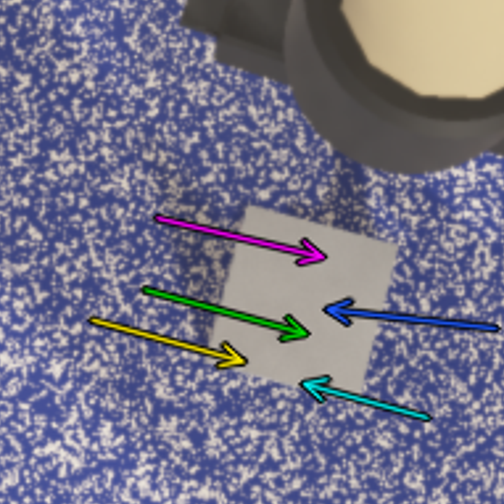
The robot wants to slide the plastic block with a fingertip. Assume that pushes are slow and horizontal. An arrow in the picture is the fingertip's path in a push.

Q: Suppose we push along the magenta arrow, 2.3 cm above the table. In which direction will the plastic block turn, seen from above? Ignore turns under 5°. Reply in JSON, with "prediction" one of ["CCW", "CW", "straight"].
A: {"prediction": "CW"}
